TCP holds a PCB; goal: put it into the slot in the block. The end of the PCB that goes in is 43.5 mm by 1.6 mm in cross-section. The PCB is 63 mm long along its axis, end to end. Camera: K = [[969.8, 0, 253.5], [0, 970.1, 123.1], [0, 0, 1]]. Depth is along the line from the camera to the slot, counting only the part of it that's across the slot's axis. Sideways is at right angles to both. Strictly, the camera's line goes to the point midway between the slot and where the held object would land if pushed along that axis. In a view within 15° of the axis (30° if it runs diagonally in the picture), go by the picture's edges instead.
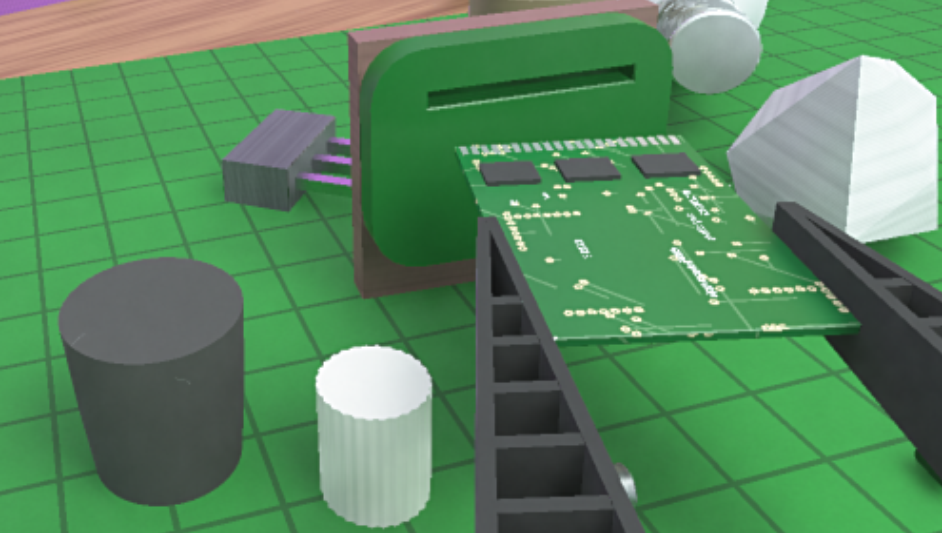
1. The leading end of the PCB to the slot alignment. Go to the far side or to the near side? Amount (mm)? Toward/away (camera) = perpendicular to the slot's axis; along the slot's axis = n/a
Near side, 4.2 mm
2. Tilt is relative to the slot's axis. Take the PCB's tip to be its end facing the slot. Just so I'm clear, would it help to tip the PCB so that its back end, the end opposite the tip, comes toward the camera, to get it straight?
No
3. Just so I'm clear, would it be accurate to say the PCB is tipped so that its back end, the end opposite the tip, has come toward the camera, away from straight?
Yes
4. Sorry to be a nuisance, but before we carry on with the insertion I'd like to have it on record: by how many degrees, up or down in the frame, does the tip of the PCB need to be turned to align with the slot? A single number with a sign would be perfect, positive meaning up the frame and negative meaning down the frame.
-8°
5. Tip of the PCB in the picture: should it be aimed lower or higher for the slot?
lower
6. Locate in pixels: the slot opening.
(532, 86)
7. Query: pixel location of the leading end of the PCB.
(566, 144)
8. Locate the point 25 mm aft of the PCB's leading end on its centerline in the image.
(607, 204)
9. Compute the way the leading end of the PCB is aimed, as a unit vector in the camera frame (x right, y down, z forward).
[0.02, -0.40, 0.92]
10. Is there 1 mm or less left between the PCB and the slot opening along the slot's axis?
No
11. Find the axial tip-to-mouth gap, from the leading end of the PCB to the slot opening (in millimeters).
15.3 mm
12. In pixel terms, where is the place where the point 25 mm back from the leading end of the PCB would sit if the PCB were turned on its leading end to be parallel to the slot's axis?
(636, 202)
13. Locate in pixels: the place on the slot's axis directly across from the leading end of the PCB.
(568, 114)
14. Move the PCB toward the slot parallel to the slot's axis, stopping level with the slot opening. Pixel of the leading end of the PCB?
(531, 114)
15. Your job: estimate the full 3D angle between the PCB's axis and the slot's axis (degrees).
12 degrees
